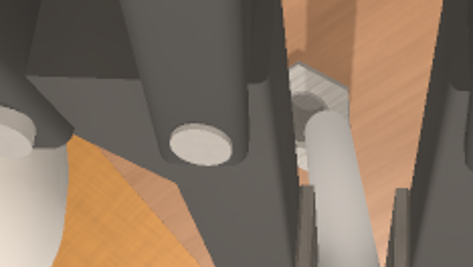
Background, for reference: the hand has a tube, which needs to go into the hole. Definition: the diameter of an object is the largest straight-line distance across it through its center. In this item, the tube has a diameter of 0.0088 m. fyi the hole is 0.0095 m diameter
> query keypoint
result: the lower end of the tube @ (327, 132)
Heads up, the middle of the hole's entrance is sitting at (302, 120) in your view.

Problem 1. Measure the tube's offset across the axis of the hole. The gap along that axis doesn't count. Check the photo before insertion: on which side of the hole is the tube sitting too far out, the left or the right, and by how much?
The right, 5.1 mm

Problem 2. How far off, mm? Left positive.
-5.1 mm

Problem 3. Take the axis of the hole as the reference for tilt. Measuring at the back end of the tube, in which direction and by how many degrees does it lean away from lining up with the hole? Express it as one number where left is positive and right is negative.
-6°
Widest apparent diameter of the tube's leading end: 46 px
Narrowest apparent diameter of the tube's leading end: 44 px
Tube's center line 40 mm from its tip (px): (343, 237)
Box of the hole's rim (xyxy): [278, 95, 326, 143]
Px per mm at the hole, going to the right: 5.2
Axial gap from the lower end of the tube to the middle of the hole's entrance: 2.0 mm
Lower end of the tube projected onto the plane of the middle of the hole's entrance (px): (328, 129)
